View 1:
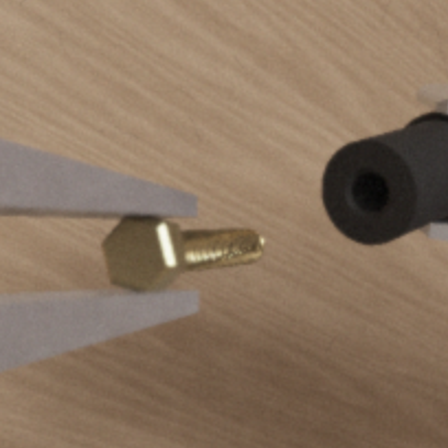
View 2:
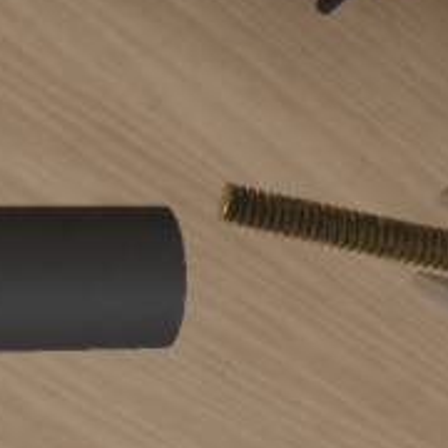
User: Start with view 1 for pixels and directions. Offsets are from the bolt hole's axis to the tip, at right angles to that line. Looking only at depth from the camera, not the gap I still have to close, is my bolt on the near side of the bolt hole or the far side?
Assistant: It's on the far side.

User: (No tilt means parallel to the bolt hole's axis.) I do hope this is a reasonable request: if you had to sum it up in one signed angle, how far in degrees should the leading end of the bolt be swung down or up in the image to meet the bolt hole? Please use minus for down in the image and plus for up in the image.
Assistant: +5.5°

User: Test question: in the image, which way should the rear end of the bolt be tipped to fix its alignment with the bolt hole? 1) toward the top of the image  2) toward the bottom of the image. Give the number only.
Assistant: 2

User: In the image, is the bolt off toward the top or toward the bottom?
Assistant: Bottom

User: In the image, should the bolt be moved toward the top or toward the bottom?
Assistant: Top

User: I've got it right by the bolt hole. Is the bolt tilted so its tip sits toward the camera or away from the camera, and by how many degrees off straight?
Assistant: Tip away from the camera, 17.2°

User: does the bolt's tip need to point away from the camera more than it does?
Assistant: no

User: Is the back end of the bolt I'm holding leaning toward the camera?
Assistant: Yes.
